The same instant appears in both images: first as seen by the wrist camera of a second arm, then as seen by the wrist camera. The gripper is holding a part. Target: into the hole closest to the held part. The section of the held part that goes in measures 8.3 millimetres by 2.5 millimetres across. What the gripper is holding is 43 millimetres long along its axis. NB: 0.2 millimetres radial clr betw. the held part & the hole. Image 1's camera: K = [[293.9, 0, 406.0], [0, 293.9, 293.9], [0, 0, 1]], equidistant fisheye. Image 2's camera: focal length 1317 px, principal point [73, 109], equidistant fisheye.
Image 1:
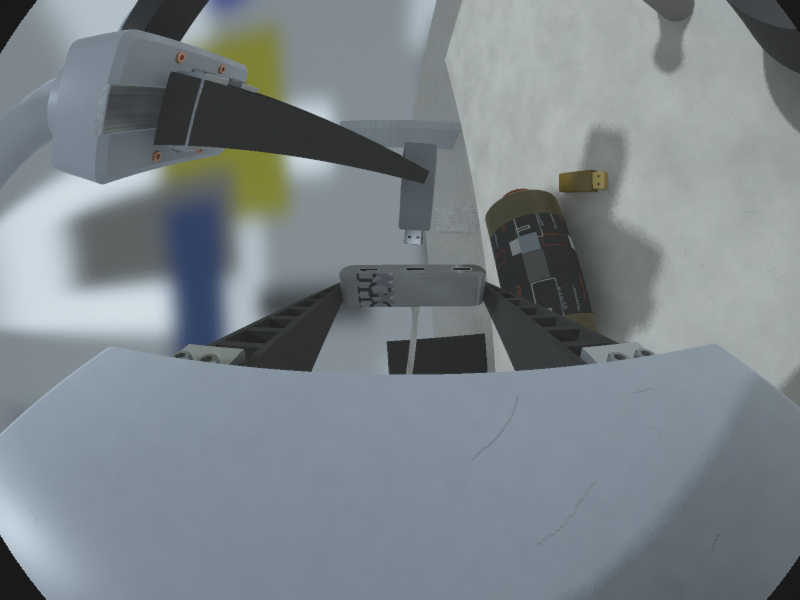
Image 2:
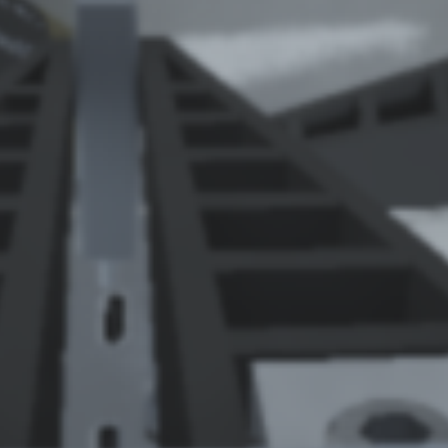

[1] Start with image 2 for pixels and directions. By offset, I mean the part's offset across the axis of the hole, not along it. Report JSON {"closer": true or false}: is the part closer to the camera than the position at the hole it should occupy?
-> {"closer": true}

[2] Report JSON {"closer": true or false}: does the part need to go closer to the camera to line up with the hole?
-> {"closer": false}

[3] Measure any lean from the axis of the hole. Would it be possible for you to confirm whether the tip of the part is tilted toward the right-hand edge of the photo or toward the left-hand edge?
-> It is tilted toward the left-hand edge.

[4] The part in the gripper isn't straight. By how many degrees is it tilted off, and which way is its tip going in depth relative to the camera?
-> 4°, tip toward the camera

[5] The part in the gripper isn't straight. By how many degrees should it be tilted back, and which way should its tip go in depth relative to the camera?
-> 4°, tip away from the camera
